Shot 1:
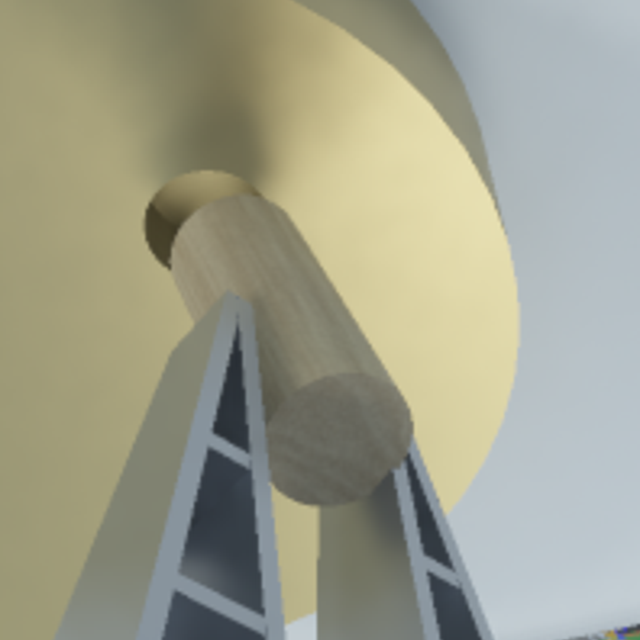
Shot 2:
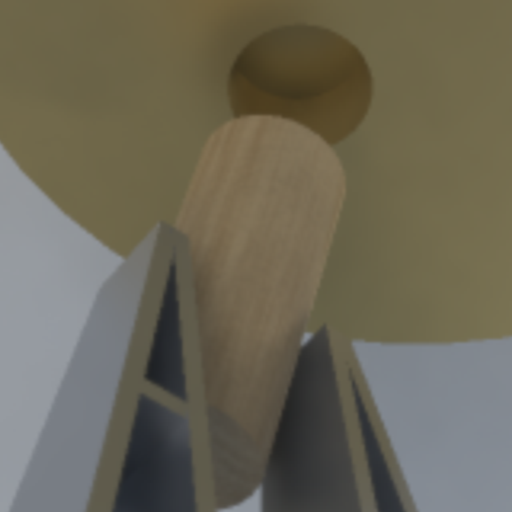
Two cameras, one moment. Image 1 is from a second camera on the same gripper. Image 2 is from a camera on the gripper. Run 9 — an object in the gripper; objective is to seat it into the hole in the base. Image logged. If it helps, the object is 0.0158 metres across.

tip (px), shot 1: [236, 257]
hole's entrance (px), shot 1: [209, 228]
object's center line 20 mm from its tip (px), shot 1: [282, 339]
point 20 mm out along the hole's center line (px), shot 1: [210, 321]
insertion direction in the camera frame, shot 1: [-0.10, -0.69, 0.71]
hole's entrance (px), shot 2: [300, 90]
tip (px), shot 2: [273, 176]
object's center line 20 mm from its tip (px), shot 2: [231, 302]
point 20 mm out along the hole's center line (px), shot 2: [307, 195]
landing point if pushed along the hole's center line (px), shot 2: [270, 116]
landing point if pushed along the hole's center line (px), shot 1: [235, 204]
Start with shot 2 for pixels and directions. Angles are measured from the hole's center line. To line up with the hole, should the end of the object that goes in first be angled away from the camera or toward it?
away
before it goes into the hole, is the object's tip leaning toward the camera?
yes
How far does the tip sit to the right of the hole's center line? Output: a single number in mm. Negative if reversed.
-3.5
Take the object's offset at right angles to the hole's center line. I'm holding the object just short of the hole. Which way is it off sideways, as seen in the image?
Left.
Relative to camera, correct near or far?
Near
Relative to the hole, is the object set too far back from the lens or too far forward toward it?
Too far back from the lens, 3.1 mm.
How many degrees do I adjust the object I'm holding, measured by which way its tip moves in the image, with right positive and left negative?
-14°
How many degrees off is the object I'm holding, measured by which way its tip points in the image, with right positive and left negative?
14°
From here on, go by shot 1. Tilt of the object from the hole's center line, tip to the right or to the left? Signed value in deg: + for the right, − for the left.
-13
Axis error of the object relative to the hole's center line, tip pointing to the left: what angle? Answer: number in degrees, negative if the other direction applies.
13
